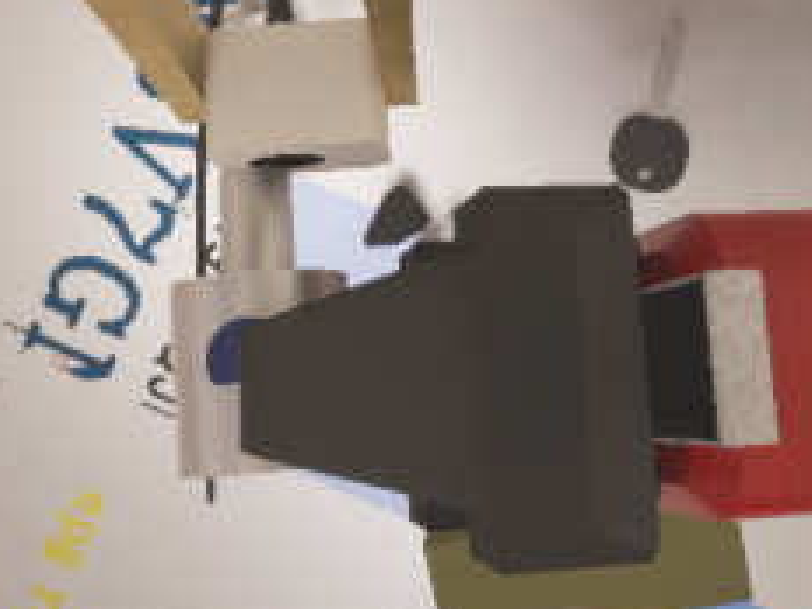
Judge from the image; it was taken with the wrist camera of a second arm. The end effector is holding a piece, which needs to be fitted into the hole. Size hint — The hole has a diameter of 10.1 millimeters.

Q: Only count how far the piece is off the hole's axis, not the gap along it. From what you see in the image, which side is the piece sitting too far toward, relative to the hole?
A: The left
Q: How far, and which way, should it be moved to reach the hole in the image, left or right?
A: 4.3 mm right
